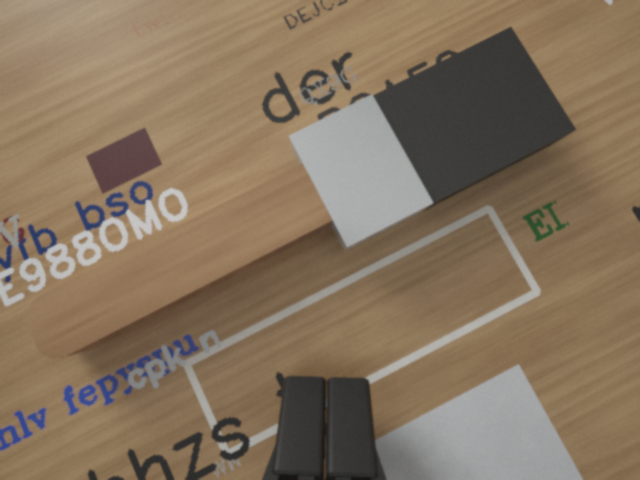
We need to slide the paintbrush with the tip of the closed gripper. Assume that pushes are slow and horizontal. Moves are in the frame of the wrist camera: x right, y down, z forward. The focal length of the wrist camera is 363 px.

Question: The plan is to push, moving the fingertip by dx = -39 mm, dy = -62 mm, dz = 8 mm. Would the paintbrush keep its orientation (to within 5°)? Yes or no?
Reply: No

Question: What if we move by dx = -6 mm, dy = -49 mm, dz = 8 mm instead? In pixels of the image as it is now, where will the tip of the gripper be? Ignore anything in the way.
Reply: [305, 212]
